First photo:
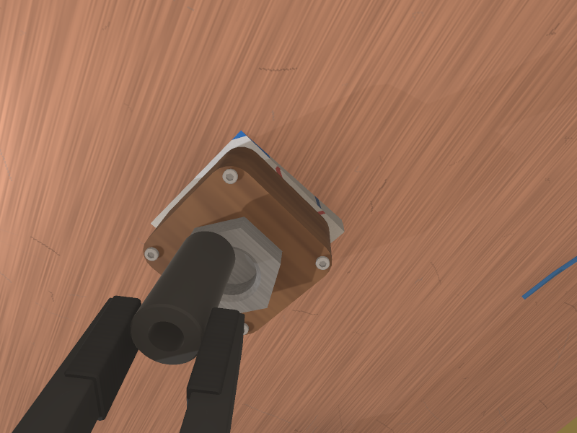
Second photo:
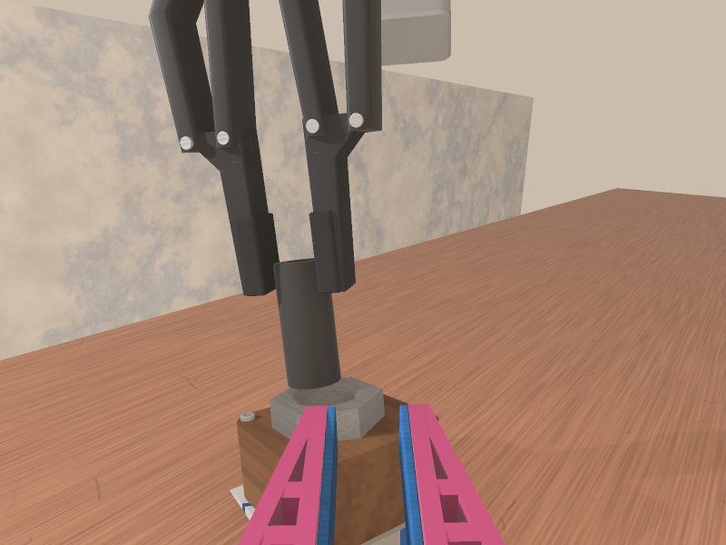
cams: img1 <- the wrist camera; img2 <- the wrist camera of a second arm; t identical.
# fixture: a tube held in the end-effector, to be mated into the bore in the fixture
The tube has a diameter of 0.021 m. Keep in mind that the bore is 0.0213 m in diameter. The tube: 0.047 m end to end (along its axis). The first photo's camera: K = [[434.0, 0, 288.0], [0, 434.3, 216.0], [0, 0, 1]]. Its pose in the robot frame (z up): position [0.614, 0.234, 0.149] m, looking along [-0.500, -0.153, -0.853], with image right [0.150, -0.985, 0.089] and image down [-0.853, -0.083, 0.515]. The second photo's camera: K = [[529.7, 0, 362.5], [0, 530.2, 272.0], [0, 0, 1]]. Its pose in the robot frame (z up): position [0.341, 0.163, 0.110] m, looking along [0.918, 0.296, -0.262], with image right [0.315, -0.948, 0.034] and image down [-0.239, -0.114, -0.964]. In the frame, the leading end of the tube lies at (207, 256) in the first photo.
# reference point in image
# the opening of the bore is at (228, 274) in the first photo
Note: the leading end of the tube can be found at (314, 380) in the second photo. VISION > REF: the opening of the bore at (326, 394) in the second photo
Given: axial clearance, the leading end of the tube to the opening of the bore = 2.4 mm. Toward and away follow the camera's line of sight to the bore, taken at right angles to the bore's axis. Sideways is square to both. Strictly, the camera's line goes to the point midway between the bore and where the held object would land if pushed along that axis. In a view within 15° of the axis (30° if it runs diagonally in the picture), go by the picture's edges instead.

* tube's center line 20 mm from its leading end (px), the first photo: (193, 284)
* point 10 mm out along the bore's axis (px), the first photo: (223, 288)
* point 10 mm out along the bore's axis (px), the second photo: (324, 368)
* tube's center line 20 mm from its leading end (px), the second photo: (308, 330)
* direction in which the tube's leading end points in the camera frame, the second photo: [0.11, 0.99, 0.10]
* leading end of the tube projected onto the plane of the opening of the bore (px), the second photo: (315, 386)
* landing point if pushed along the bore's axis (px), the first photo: (209, 253)
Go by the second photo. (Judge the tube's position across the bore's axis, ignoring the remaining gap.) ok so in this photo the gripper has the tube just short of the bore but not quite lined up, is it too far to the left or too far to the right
too far to the left
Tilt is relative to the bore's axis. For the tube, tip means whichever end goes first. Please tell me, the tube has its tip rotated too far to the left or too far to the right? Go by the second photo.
Too far to the right.
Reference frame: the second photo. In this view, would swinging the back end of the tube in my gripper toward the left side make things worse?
Yes
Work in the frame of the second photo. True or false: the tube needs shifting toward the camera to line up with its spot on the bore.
True
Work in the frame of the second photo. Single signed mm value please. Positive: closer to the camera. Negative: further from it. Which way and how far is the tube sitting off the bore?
-10.9
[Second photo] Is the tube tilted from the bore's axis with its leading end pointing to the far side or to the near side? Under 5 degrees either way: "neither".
neither
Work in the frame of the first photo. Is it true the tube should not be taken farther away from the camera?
No
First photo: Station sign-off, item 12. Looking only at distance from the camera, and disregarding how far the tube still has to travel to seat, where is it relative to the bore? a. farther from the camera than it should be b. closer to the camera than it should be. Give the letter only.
b
